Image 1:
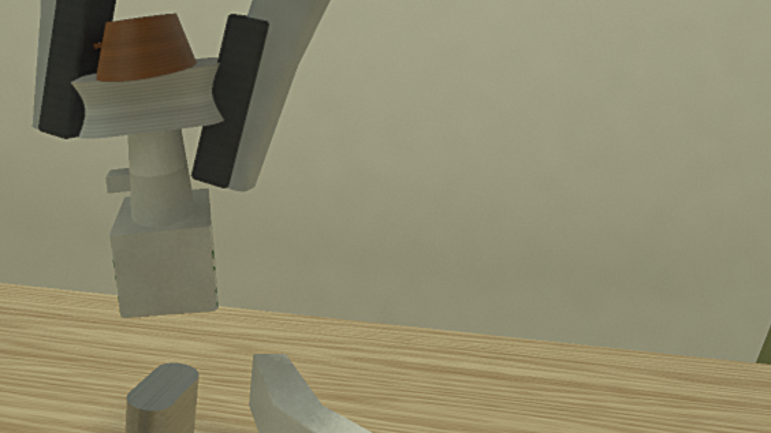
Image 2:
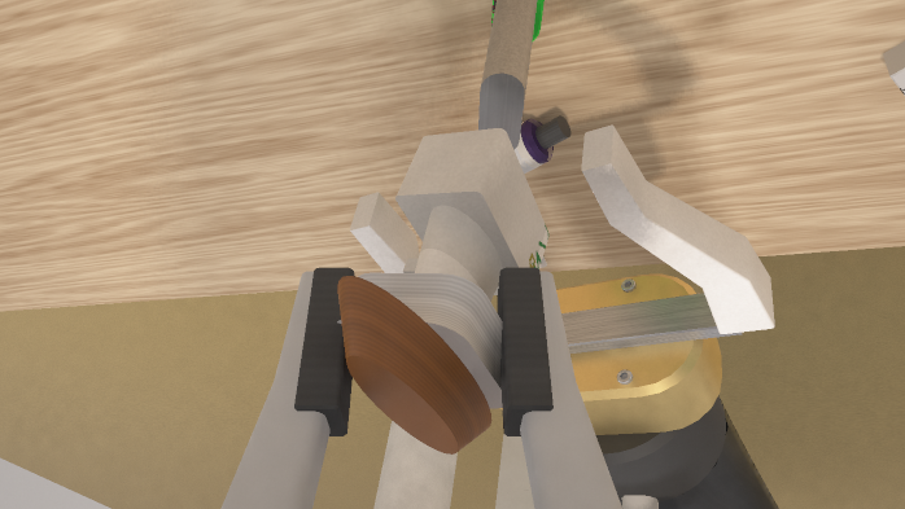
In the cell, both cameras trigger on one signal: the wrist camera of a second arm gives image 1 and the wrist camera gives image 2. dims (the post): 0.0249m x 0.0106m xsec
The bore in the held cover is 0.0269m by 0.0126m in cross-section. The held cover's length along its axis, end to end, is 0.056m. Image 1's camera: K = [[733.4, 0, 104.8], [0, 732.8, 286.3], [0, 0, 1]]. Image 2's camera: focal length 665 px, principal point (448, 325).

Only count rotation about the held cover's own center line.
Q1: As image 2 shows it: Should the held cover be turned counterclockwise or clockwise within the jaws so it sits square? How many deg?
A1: clockwise, 24 degrees
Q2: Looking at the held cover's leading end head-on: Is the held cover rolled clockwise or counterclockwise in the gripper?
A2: clockwise
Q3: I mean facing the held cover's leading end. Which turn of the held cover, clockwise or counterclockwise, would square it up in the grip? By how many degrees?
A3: counterclockwise, 24 degrees
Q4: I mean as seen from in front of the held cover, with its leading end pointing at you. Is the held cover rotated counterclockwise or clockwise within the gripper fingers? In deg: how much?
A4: clockwise, 24 degrees
